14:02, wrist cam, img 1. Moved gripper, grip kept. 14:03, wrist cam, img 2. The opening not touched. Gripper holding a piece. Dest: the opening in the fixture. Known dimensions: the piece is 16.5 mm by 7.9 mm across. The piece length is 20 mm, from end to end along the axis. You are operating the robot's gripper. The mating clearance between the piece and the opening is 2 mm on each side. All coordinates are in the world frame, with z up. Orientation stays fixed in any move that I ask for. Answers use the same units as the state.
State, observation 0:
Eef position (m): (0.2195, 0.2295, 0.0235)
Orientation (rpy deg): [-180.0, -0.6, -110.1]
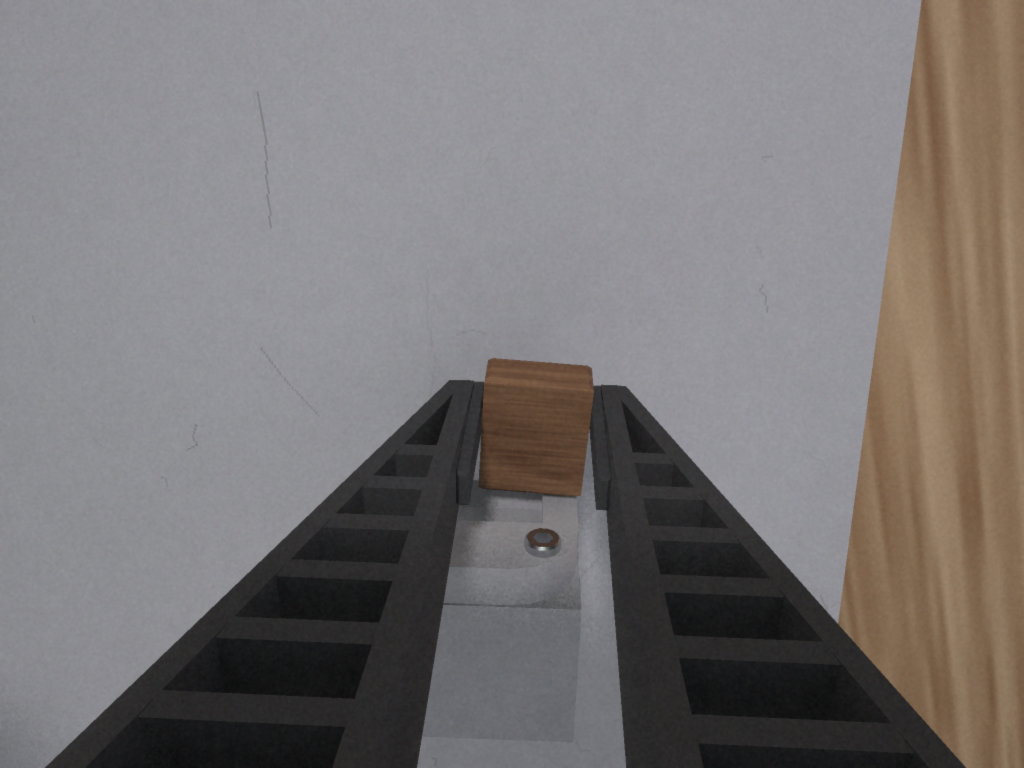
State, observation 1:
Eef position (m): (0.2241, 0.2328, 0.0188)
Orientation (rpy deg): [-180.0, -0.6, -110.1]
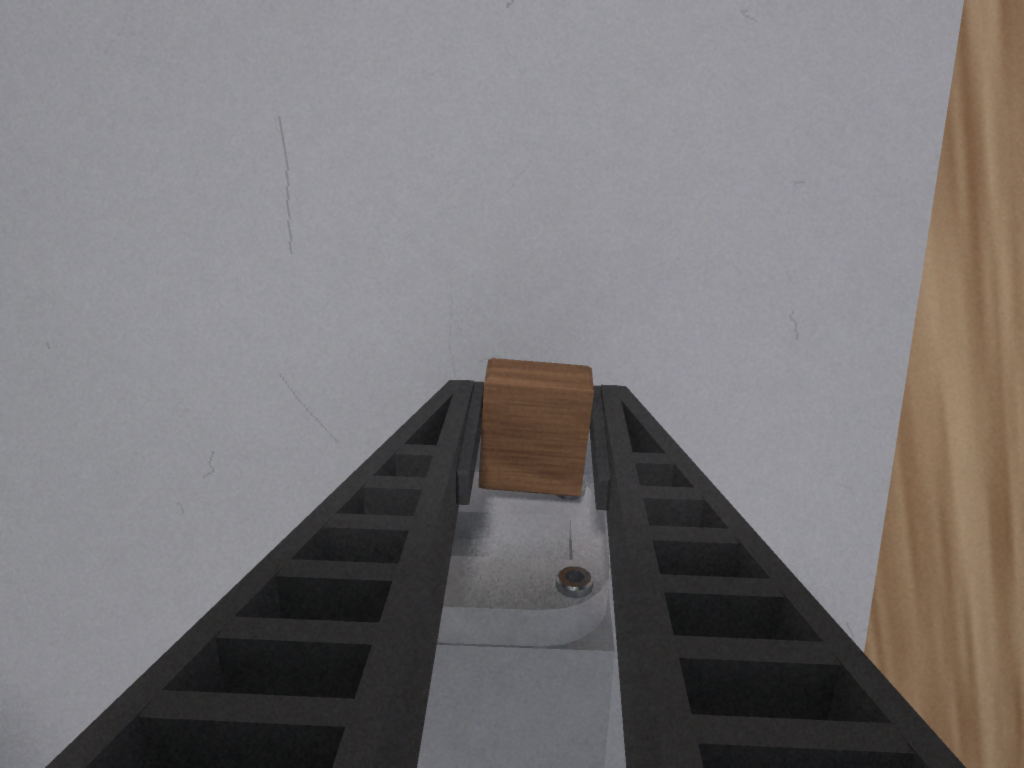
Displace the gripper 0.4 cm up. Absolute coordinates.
(0.2241, 0.2328, 0.0228)

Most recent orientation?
[-180.0, -0.6, -110.1]

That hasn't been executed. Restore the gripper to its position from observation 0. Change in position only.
(-0.0046, -0.0033, 0.0047)
